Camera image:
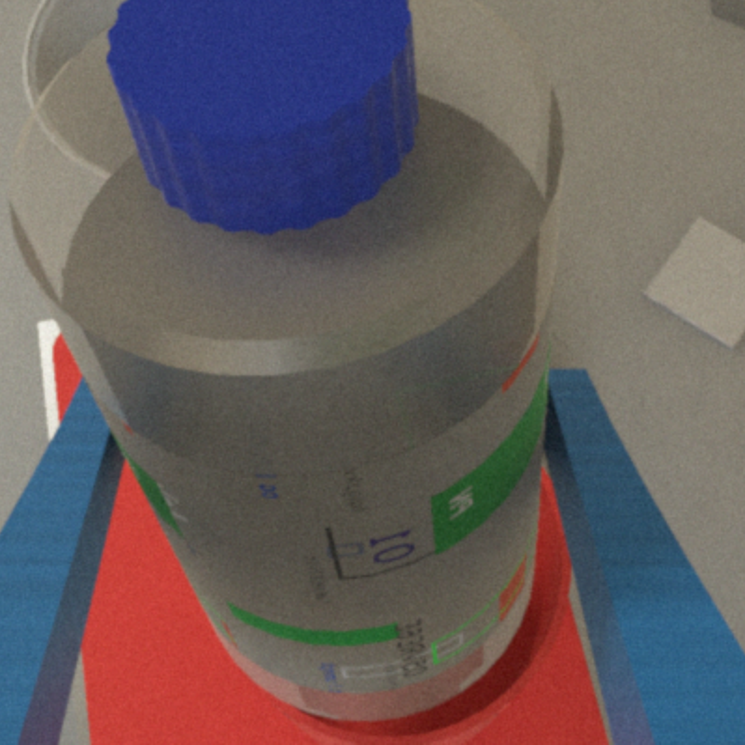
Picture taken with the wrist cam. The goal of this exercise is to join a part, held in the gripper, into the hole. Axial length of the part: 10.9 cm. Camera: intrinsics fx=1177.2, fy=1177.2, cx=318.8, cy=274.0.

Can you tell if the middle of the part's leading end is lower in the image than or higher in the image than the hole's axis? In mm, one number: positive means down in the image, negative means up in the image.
+4.3
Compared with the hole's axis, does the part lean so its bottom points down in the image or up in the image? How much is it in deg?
12° down
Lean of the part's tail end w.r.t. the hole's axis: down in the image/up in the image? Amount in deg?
12° up
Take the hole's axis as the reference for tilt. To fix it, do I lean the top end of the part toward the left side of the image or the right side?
Right side
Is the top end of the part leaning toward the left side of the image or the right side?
Left side
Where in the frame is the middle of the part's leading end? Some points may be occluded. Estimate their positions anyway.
(366, 555)
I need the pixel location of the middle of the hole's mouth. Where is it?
(387, 551)
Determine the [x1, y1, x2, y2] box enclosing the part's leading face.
[216, 423, 519, 710]
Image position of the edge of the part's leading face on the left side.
(216, 560)
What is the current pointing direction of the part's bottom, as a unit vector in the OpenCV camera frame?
[0.12, 0.60, 0.79]
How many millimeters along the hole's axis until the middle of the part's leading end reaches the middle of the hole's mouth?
Unclear from nearly end-on: roughly 9 to 31 mm. A side view would help.
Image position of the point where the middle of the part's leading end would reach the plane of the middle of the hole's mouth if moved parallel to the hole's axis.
(368, 576)
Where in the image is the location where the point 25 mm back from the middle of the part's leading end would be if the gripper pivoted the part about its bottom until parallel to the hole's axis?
(362, 519)
